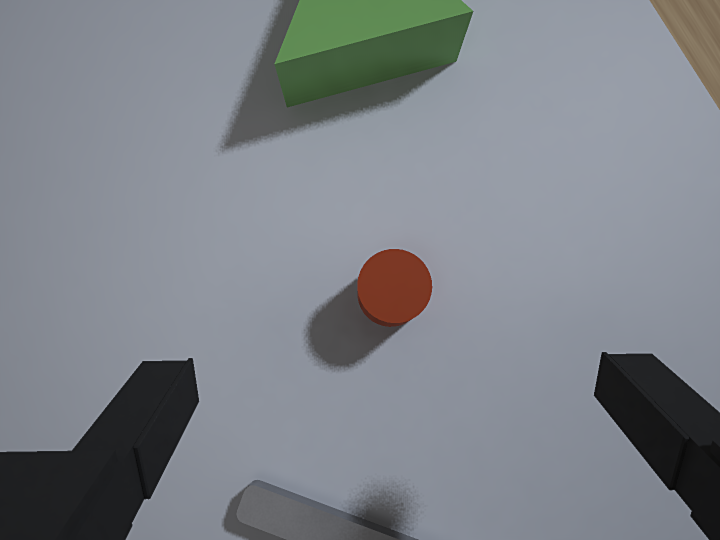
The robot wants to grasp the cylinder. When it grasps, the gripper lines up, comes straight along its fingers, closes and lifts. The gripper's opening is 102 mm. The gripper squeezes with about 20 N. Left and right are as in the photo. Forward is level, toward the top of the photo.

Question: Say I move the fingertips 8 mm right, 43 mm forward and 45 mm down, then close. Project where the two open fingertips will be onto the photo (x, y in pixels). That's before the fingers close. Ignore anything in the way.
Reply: (267, 252) and (549, 248)

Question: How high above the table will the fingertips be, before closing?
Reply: 20 mm

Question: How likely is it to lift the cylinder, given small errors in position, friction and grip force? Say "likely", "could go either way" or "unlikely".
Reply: could go either way
